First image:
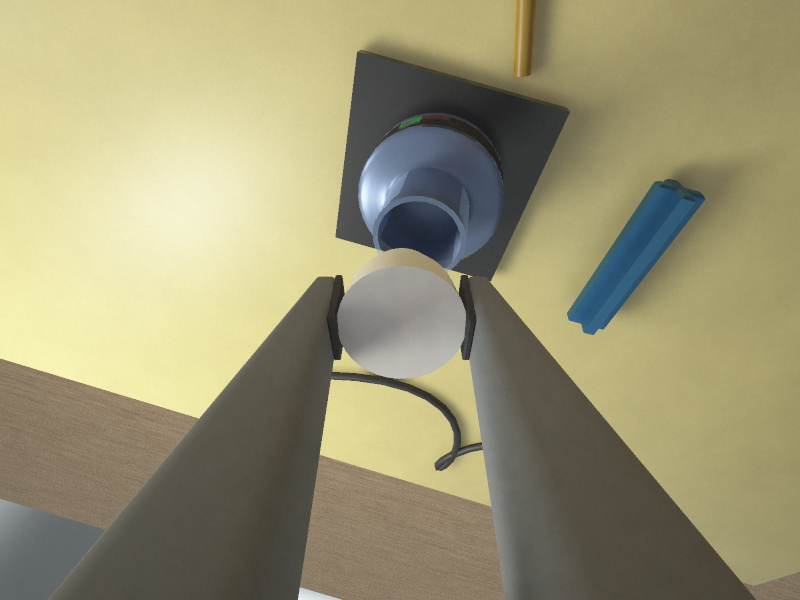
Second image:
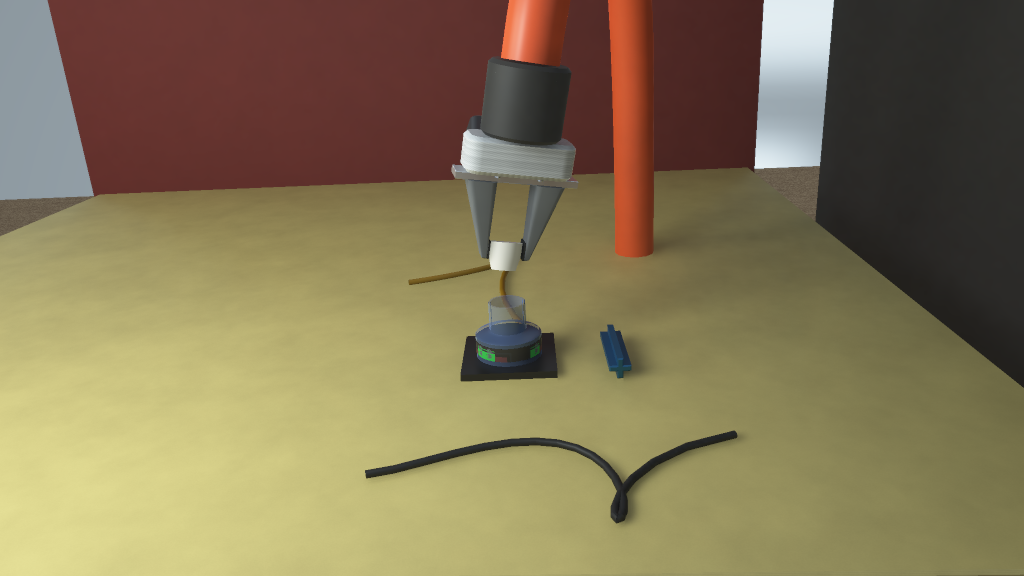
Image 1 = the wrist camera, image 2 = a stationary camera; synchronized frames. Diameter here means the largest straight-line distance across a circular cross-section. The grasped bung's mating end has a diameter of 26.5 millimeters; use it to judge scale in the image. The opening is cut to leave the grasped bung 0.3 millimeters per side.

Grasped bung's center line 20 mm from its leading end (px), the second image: [505, 245]
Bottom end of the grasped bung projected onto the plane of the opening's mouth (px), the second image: [505, 300]
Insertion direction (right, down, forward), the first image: [0.18, -0.62, 0.76]
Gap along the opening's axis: 27.1 mm
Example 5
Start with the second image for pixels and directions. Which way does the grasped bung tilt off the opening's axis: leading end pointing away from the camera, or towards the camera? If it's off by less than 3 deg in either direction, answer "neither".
Towards
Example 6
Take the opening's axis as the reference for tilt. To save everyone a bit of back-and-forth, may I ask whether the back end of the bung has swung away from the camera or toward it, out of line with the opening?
Away
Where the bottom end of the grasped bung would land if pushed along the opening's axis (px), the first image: [416, 234]
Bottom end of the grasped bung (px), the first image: [401, 283]
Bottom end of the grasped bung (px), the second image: [503, 269]
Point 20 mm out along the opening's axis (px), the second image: [505, 278]
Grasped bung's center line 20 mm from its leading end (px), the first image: [401, 320]
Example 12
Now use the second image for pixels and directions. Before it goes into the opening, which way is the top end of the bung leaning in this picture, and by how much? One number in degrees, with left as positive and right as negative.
-7°
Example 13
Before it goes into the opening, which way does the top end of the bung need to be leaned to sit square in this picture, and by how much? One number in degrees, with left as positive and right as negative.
7°
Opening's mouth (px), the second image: [506, 301]
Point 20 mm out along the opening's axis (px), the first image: [408, 275]
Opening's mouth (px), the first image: [418, 240]
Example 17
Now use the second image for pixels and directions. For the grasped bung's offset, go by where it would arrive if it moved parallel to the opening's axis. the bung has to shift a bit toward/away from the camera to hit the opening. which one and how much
toward, 2.1 mm
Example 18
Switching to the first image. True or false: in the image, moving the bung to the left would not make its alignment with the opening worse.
False
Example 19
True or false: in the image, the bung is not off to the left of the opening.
False
